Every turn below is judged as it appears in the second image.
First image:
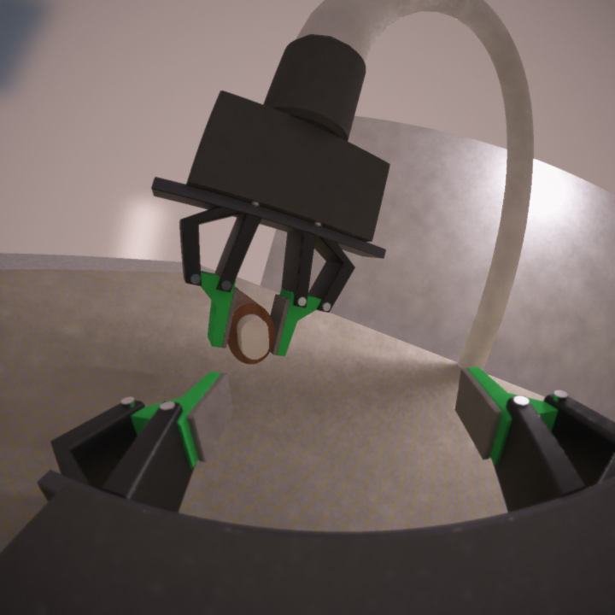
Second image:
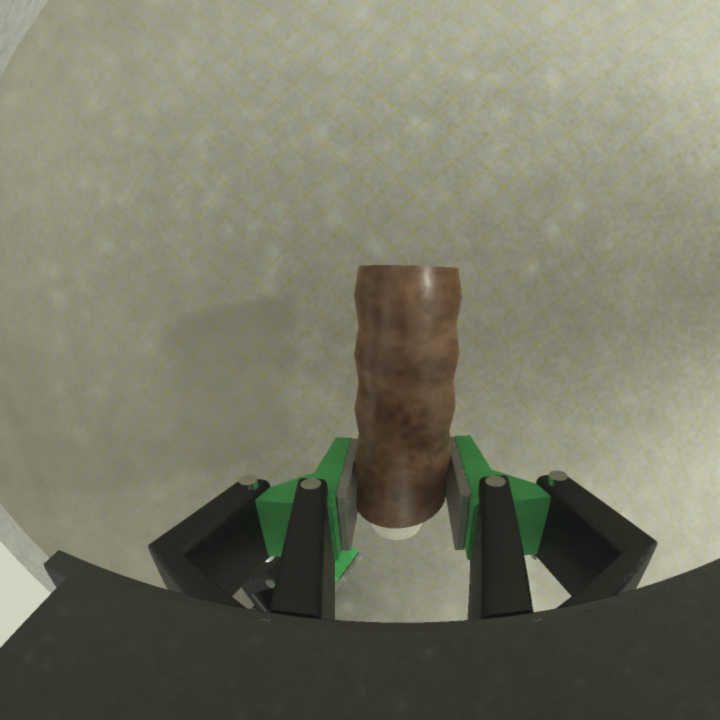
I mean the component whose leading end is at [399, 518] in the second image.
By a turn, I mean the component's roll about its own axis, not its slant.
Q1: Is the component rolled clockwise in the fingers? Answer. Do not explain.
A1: Yes
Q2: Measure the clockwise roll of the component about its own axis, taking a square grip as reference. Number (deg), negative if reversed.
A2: 17
